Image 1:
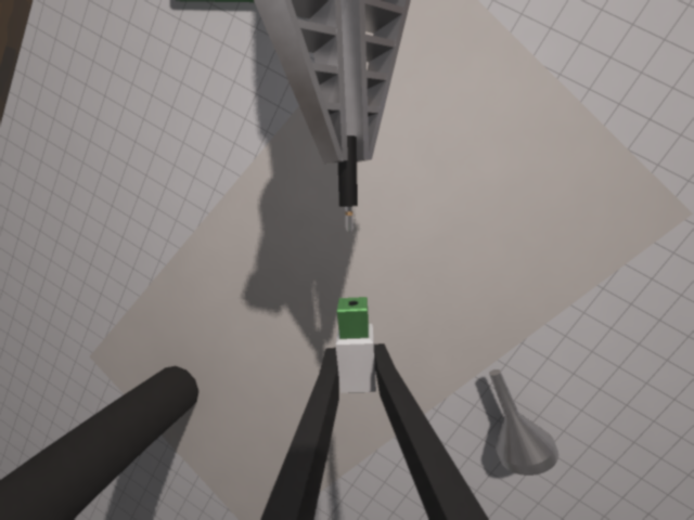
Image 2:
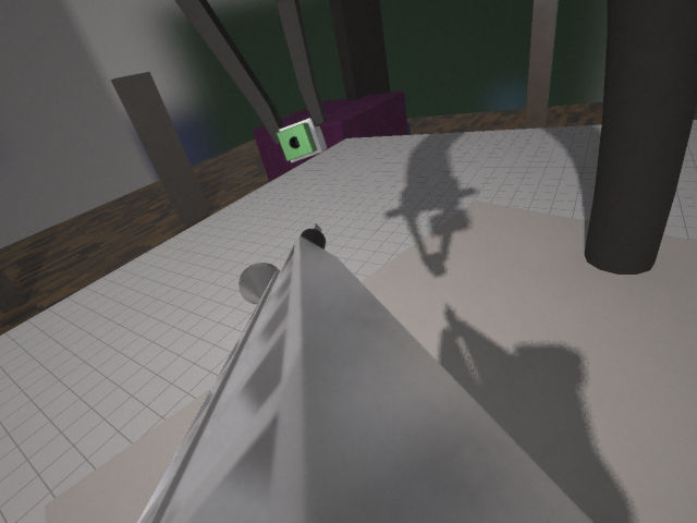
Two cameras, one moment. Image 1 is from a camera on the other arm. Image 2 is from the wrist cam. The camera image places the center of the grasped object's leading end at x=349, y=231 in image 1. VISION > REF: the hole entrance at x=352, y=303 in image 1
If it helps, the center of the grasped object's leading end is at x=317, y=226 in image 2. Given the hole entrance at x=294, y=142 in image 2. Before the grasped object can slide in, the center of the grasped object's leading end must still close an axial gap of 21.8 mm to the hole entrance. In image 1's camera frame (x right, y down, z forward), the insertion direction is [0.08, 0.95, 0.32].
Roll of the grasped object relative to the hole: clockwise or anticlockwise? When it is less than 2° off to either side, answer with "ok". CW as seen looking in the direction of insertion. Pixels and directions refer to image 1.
anticlockwise

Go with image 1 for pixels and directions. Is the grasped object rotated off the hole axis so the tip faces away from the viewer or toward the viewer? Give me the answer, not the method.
toward

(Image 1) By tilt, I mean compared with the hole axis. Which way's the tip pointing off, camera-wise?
Toward the camera.

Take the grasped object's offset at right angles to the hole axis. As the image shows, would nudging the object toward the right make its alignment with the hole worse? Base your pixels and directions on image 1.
Yes

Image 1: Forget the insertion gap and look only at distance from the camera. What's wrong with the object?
Too far from the camera.

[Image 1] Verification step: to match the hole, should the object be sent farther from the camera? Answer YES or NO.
NO

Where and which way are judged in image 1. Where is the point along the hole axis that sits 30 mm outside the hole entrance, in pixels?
x=346, y=230

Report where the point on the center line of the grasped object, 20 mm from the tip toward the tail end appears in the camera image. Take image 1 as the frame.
x=348, y=187

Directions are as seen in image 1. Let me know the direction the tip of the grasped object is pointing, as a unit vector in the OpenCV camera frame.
[0.03, 0.98, 0.22]

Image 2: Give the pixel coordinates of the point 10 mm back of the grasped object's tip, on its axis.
x=313, y=238

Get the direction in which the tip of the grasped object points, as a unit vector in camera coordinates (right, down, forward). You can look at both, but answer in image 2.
[0.05, -0.48, 0.88]

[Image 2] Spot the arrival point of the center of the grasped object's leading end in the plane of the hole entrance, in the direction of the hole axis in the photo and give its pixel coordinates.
x=323, y=212

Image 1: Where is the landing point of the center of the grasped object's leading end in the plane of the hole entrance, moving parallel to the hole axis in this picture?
x=352, y=275
